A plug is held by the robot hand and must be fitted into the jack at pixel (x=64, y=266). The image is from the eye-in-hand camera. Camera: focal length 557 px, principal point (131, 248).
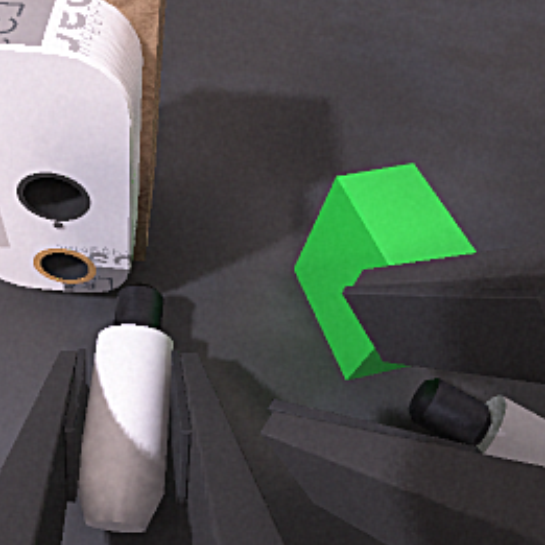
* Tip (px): (141, 291)
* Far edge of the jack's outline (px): (64, 279)
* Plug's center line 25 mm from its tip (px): (130, 387)
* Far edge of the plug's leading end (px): (139, 299)
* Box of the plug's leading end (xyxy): [125, 283, 157, 299]
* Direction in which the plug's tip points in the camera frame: [0.11, -0.81, 0.57]

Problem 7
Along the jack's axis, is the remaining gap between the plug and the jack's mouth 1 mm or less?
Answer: Yes
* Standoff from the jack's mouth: 0 mm
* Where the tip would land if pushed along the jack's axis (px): (141, 291)

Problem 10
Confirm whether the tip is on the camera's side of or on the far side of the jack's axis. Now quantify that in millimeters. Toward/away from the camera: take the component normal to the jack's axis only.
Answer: 6 mm to the far side

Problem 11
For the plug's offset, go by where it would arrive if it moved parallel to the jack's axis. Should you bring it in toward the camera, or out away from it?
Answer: In toward the camera

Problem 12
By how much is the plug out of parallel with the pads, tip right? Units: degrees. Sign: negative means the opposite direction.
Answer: 5
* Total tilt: 0°
